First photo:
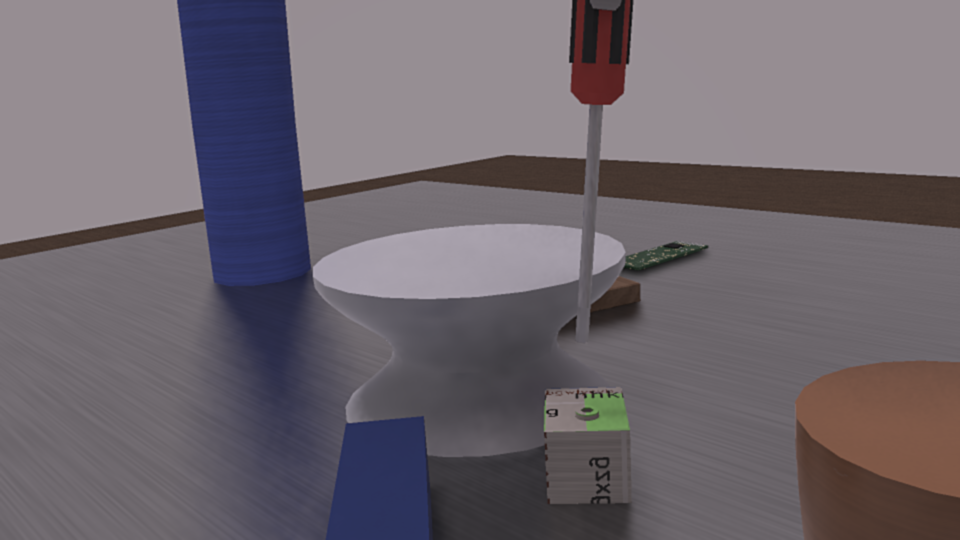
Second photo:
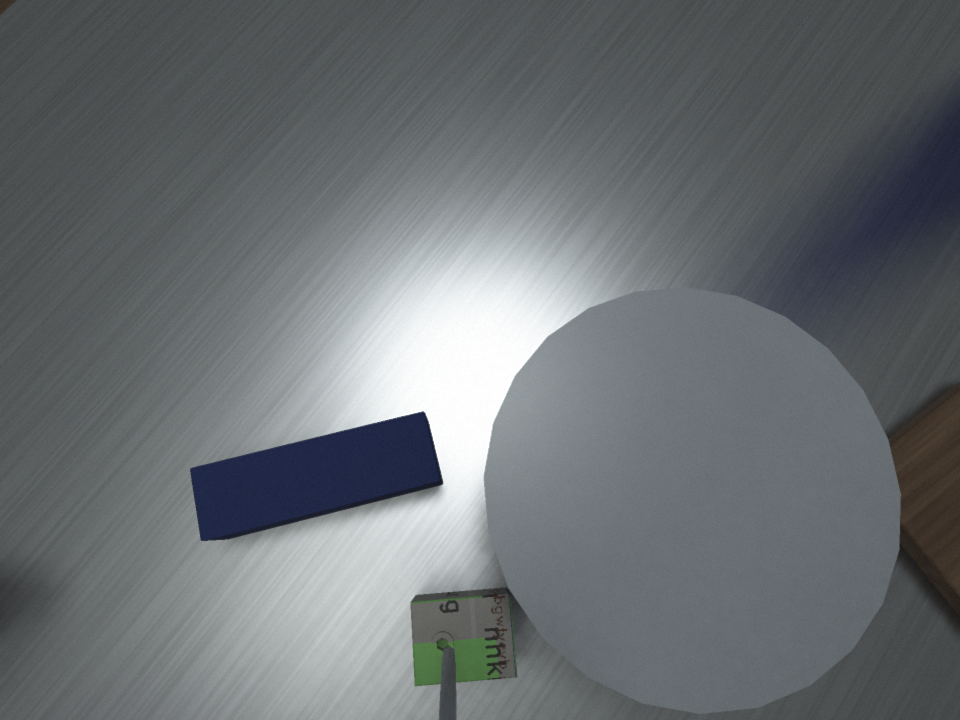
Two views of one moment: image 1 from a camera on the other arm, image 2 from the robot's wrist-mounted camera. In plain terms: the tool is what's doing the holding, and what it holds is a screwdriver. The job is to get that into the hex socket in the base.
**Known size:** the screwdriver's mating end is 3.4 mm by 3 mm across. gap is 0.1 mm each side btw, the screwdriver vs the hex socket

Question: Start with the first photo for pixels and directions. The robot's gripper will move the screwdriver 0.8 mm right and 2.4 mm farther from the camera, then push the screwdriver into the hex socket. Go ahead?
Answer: No. That move goes the wrong way. Tilt the screwdriver's rear end 5° left, pivoting on its tip. Roll it 3° counterclockwise, as seen from its rear end. Shift the screwdriver 0.8 mm right and 2.4 mm closer to the camera. Then push it straight in.
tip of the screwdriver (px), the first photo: (581, 341)
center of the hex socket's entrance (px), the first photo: (587, 410)
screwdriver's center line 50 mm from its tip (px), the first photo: (593, 156)
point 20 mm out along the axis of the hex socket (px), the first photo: (584, 340)
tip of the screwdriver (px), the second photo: (448, 652)
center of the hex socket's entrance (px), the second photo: (442, 644)
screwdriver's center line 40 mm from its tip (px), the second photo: (447, 708)
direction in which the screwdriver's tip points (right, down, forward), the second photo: [-0.04, 0.14, 0.99]
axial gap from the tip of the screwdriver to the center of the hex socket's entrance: 18.9 mm
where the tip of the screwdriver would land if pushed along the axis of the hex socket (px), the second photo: (450, 640)
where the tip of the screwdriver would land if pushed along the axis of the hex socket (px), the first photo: (584, 406)
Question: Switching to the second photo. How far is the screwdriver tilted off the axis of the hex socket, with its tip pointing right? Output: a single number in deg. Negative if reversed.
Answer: -1
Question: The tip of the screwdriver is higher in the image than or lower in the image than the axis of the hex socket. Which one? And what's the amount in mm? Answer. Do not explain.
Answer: higher, 0.9 mm
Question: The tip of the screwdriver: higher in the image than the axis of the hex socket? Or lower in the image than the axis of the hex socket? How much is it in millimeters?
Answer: higher, 0.9 mm
